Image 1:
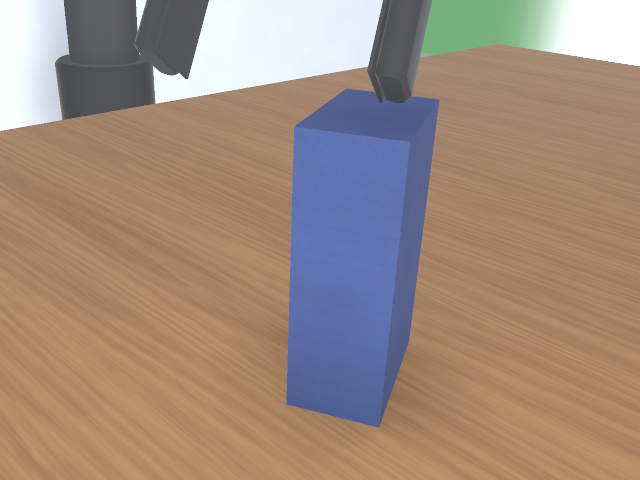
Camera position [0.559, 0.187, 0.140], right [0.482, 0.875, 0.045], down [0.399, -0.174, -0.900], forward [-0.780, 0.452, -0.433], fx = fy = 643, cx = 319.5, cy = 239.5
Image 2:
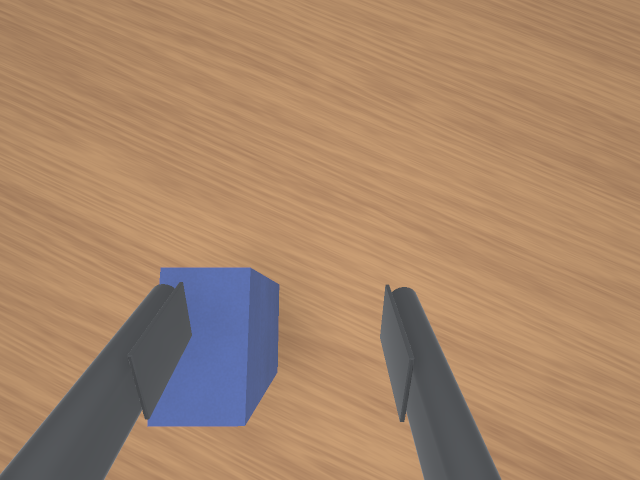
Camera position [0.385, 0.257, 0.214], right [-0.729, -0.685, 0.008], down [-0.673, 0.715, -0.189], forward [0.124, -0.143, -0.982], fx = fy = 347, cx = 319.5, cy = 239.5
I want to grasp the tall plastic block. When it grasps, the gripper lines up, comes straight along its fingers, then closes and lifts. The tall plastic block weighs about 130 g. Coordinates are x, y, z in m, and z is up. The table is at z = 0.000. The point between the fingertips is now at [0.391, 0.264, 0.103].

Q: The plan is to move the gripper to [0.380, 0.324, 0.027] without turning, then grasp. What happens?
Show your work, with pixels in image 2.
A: Open fingertips: [171, 411] and [293, 412]
Their height above the table: 0.027 m
Way in: clear.
Between the pads: nothing. They close 0.007 m to the side of it.
Answer: The fingers miss it, and close on air.

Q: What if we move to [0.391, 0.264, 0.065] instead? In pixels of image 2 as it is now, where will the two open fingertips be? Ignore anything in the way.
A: [220, 308] and [365, 310]

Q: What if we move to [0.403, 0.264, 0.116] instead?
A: [142, 279] and [358, 282]

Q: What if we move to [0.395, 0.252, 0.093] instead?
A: [216, 274] and [391, 276]

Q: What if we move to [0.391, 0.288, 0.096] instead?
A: [141, 363] and [330, 365]

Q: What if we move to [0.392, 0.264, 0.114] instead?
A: [170, 306] and [386, 308]

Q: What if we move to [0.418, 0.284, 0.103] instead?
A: [83, 295] and [276, 297]

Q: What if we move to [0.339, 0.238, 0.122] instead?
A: [378, 377] and [620, 380]

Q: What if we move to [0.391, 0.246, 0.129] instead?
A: [204, 253] and [452, 256]
